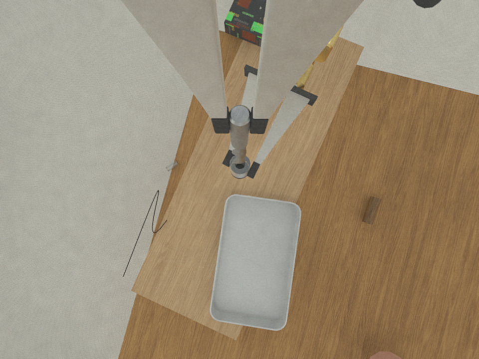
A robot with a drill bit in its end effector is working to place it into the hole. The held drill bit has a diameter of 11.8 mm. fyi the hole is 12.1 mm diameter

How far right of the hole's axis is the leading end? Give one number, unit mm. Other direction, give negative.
-1.4

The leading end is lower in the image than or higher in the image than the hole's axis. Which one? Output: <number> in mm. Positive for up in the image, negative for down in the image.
-8.6

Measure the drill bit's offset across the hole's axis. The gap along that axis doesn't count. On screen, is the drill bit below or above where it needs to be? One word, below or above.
below
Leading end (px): (238, 160)
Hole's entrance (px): (240, 163)
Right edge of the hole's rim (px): (245, 163)
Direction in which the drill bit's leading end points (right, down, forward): [0.00, 0.16, 0.99]
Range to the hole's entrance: 27.0 cm

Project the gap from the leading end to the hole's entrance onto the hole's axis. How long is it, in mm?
Hard to tell from nearly end-on: roughly 26 to 54 mm. A look from the side would settle it.
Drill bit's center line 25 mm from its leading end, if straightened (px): (239, 153)
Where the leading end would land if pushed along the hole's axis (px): (238, 171)
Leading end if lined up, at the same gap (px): (240, 151)
